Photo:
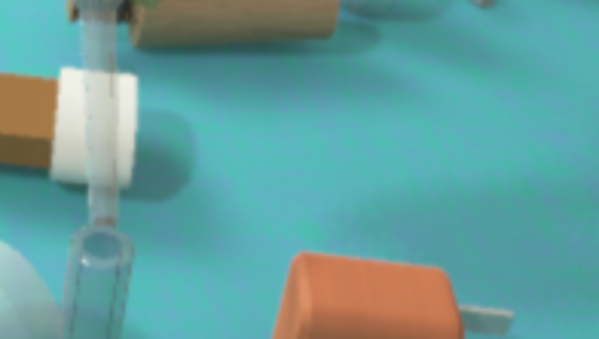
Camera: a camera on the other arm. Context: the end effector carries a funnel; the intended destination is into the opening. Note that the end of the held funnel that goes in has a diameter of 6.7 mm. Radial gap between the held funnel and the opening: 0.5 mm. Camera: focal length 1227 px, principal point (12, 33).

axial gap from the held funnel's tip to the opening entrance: 8 mm
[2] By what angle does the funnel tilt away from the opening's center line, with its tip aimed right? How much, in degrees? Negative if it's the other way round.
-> 10
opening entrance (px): (102, 245)
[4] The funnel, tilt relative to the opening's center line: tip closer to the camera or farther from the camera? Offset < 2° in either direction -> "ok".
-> closer
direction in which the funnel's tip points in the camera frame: [0.04, 1.00, 0.09]
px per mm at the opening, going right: 5.2
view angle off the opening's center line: 49°
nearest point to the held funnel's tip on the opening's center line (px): (107, 212)
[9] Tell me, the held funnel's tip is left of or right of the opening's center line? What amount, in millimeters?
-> 0 mm
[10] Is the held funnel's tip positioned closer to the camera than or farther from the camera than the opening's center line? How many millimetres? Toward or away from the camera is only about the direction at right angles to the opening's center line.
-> closer, 3 mm
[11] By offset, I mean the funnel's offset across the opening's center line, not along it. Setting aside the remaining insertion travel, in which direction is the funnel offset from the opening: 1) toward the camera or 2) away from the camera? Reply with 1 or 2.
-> 1
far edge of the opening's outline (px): (104, 232)
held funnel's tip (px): (104, 223)
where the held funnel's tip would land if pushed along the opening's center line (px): (99, 256)
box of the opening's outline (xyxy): [82, 232, 122, 258]
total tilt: 27°
